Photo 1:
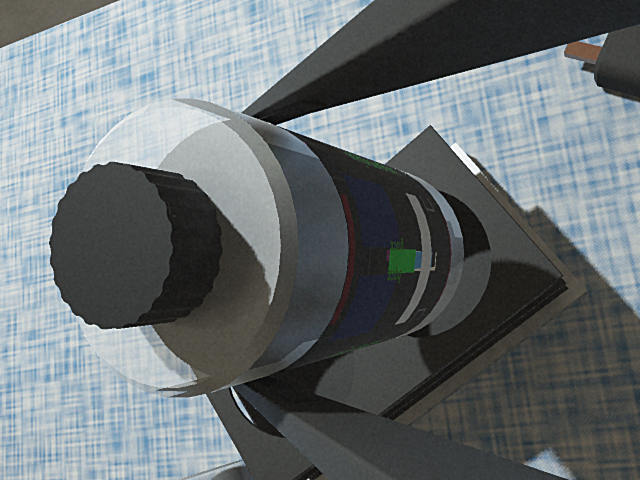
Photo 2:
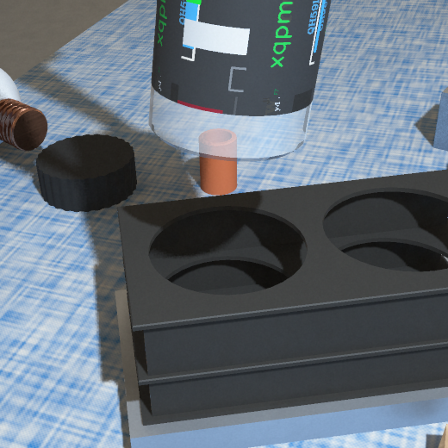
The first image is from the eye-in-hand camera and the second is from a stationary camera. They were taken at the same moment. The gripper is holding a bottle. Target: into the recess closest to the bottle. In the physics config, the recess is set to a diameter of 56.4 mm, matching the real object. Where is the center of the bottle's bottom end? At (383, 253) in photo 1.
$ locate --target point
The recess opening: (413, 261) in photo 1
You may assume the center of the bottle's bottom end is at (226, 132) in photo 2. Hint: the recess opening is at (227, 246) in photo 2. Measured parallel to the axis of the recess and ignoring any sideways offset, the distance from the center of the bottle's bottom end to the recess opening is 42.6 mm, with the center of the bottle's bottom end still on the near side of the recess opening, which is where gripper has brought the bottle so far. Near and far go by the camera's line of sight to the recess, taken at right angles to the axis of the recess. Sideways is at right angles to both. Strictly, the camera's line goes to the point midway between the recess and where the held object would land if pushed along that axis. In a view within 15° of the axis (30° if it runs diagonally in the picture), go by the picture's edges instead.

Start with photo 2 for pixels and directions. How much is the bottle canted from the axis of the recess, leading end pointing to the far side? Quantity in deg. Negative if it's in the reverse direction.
-5
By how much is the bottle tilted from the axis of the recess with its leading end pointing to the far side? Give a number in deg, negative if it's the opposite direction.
-5
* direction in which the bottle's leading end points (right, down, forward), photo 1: [0.46, 0.02, 0.89]
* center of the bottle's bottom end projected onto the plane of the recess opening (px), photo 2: (227, 240)
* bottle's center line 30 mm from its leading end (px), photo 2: (237, 41)
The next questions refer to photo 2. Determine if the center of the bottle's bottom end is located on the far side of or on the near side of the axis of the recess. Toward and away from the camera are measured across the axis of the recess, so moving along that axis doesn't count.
far side
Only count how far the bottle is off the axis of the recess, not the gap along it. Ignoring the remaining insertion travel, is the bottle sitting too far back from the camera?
Yes.
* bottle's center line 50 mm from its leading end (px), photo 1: (305, 251)
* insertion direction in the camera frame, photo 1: [0.39, 0.17, 0.91]
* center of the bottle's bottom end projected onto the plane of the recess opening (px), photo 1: (417, 270)
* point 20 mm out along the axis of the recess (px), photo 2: (226, 198)
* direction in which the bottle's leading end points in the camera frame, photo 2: [-0.07, 0.86, 0.50]
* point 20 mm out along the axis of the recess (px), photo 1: (398, 253)
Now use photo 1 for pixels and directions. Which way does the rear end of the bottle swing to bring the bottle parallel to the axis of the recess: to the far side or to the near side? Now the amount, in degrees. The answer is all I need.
0°
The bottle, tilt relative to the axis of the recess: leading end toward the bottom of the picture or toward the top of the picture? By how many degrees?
up, 9°
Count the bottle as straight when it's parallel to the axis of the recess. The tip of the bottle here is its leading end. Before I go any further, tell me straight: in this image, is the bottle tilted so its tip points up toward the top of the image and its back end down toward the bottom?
Yes
